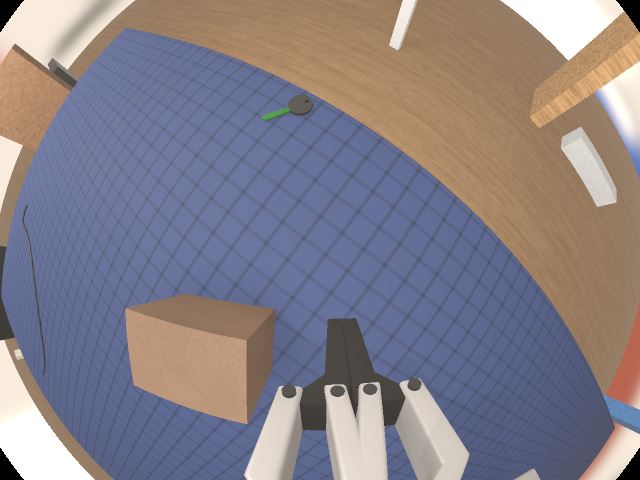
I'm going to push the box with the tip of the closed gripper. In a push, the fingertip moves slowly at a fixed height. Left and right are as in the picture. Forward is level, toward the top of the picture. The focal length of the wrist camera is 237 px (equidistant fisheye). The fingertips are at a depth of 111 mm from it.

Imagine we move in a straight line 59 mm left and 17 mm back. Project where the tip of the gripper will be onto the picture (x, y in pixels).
[230, 358]

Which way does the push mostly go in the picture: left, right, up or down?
left

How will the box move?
It slides along with almost no turn.
